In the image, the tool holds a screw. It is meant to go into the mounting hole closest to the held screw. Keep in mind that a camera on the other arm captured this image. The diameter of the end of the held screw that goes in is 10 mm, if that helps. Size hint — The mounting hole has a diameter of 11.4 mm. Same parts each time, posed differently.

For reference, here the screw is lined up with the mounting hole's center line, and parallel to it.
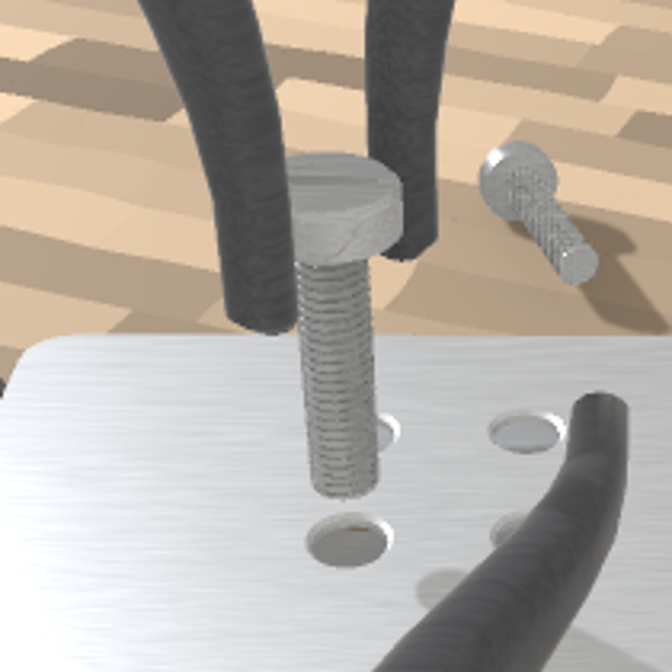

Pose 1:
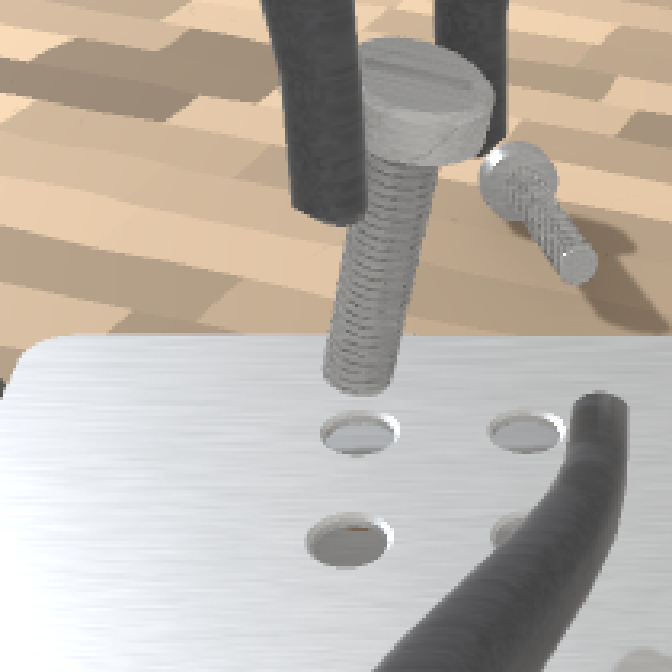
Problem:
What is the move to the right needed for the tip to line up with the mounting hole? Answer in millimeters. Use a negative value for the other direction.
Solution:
-2.5
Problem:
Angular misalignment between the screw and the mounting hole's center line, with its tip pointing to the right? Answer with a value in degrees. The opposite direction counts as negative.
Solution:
-11
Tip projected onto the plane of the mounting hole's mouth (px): [366, 531]

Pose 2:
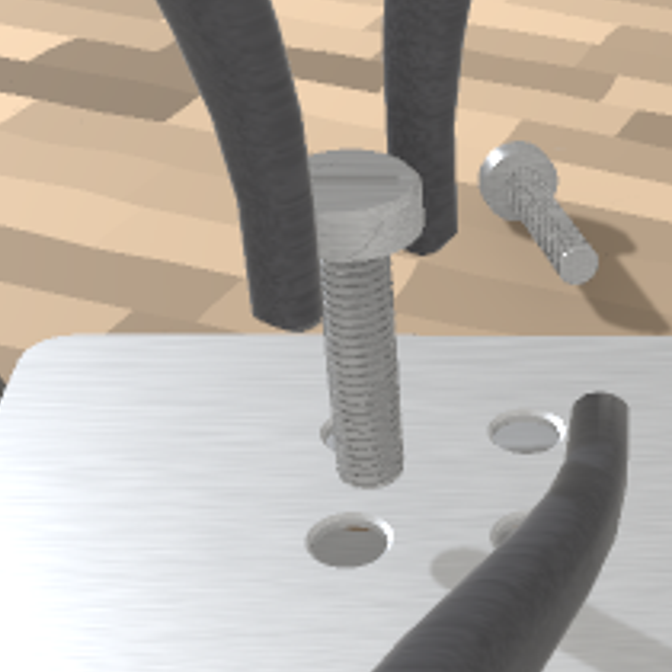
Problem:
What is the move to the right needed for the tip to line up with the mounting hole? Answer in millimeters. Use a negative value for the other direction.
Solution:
-3.7
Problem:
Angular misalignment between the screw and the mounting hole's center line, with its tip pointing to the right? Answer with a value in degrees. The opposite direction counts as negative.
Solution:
1
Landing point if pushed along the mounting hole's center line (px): [373, 522]

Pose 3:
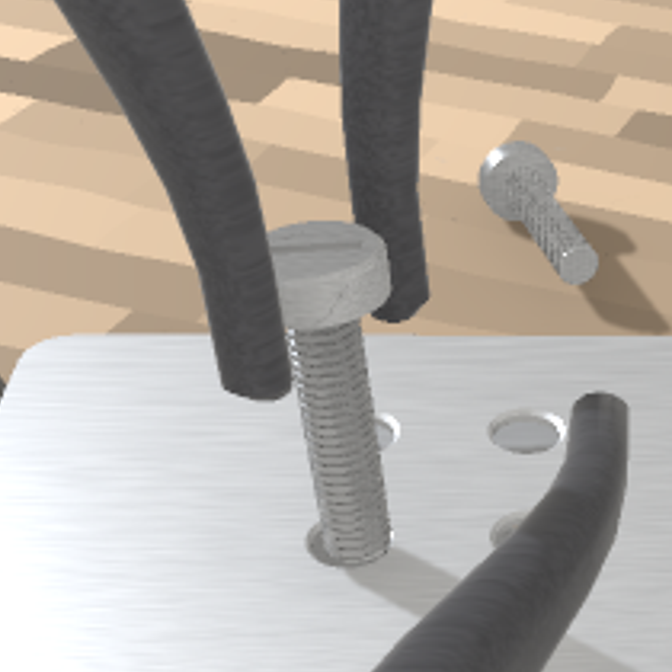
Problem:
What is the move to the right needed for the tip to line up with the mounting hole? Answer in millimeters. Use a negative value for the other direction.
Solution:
-1.3
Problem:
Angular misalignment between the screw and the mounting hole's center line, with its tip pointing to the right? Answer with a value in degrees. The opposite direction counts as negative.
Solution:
4
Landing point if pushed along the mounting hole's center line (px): [359, 555]
